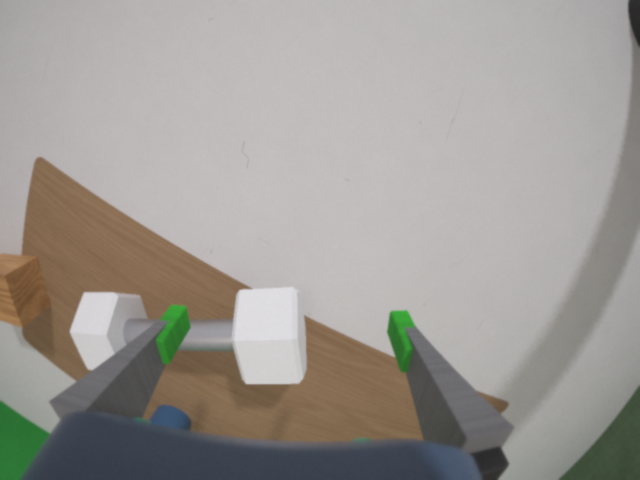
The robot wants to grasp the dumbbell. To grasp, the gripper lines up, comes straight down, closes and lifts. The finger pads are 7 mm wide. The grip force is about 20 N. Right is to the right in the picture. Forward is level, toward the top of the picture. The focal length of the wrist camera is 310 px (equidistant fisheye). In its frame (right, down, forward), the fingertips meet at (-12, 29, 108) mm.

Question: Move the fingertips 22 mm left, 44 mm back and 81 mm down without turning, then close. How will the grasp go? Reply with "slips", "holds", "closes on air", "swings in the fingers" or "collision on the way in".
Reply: slips

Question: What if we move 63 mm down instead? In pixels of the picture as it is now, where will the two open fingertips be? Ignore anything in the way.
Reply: (229, 256) and (364, 258)

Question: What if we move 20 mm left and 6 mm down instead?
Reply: (151, 305) and (332, 314)

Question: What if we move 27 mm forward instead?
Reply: (176, 248) and (395, 251)

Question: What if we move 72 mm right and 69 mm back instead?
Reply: (366, 433) and (497, 415)
